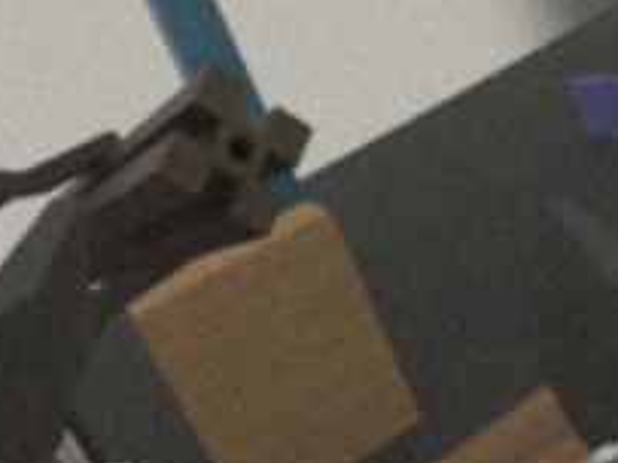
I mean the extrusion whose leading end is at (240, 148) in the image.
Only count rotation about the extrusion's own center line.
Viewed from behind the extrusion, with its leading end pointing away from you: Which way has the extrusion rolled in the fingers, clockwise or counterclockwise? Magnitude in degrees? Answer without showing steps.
32° clockwise

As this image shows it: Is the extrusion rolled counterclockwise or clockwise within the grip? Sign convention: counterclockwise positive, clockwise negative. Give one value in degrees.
32
